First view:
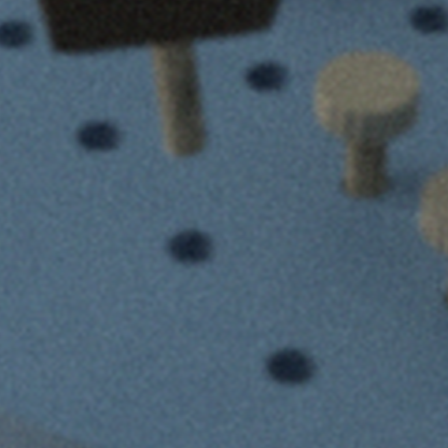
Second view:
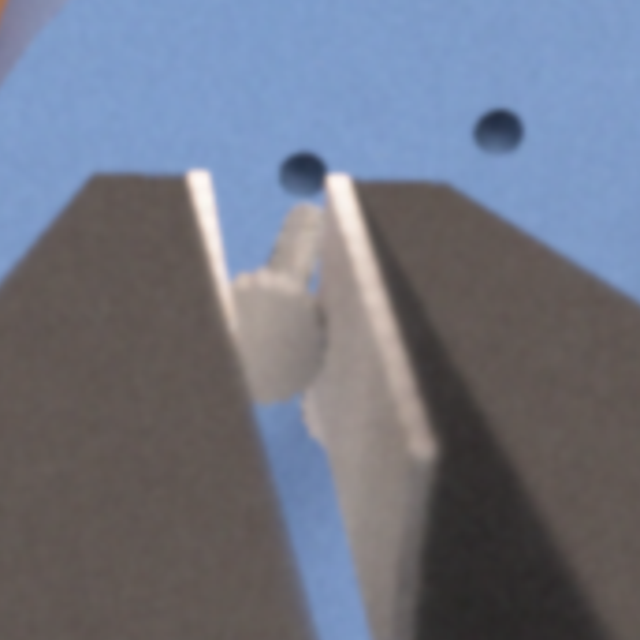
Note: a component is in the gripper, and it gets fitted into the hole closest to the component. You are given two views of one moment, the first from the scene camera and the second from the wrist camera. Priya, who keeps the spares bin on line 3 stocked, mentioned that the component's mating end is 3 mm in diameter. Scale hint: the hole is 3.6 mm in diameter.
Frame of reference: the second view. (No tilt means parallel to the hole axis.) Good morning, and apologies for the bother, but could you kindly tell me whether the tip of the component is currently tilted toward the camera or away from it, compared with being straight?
Away
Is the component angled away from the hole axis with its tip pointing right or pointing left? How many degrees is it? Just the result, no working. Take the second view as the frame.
Right, 8°
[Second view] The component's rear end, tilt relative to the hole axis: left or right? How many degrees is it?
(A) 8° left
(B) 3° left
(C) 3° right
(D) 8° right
A
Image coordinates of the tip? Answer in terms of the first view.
(185, 142)
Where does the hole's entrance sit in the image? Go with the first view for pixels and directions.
(192, 246)
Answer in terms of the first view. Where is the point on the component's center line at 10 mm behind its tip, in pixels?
(172, 47)
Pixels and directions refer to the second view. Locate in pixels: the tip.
(306, 224)
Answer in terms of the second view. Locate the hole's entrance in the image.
(303, 175)
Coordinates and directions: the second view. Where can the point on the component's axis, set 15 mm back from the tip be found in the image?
(280, 292)
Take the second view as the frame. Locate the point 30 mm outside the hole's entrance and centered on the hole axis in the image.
(331, 366)
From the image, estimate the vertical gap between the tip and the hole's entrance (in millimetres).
9.8 mm
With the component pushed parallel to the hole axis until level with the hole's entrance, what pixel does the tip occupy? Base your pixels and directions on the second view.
(299, 170)
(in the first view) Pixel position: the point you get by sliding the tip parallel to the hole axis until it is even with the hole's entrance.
(187, 250)
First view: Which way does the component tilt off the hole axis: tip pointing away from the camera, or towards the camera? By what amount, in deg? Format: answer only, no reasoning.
Away, 11°
